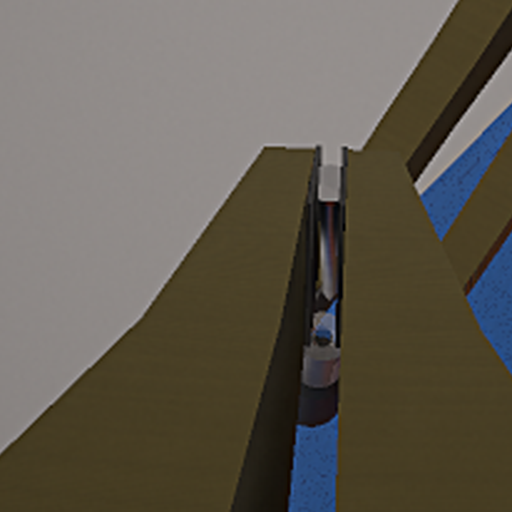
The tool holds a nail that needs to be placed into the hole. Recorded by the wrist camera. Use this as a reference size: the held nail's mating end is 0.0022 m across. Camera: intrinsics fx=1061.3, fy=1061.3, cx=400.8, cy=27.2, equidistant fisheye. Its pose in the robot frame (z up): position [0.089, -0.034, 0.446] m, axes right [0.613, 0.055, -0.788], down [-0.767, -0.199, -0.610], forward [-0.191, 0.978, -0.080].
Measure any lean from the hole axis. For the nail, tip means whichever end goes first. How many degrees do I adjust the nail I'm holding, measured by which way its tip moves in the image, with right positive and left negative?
-5°
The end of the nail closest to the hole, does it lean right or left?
It leans right.
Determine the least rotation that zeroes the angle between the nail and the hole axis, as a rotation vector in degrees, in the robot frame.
[3, 4, 2]
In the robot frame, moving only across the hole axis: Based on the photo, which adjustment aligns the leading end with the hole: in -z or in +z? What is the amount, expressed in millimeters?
1 mm -z
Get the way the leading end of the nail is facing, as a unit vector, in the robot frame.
[-0.67, 0.62, -0.40]
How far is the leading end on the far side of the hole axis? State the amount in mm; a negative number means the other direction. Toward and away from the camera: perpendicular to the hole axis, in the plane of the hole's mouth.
2
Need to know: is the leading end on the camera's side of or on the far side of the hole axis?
Far side
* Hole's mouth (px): (323, 336)
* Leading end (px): (329, 298)
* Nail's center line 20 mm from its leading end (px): (329, 229)
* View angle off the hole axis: 23°
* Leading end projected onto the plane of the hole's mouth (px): (324, 322)
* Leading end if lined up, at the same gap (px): (328, 313)
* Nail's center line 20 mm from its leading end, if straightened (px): (344, 231)
